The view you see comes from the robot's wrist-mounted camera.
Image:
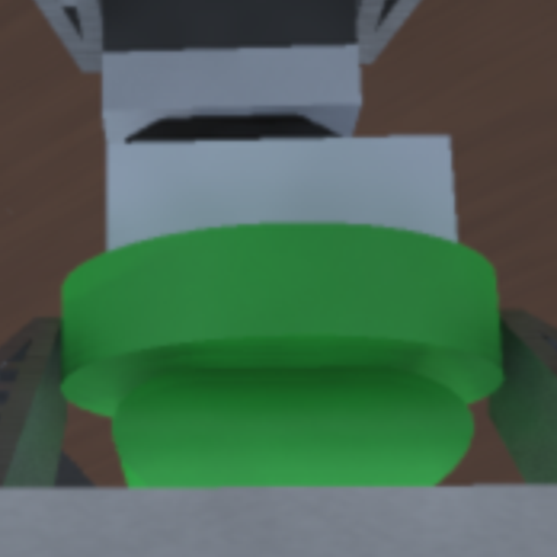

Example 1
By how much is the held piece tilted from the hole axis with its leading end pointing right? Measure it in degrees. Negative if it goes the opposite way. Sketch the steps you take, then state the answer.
Leading end at (268, 132)
30 mm back along its center line: (276, 362)
If it were straight, that would be at (276, 362)
The difference has a component of 0.0 px left
At about 8.41 px/mm, that's 0.0 / 8.41 = 0.0 mm
Its back end leans asin(0.0 / 30) = 0° that way
=> 0

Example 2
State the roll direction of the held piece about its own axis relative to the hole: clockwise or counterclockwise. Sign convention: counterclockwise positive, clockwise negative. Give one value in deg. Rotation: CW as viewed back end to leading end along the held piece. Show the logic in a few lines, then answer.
Across its leading end, its midline runs from (196, 133) to (341, 130)
Matched to the hole, that would run from (196, 133) to (341, 130)
So it's rolled about 0°
=> 0

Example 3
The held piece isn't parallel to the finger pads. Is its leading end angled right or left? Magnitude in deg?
0°
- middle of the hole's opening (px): (229, 129)
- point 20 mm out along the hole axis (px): (233, 280)

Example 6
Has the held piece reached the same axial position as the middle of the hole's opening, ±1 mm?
yes
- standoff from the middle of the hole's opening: 0.2 mm
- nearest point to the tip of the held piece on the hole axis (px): (229, 130)
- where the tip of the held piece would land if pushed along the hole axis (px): (268, 130)
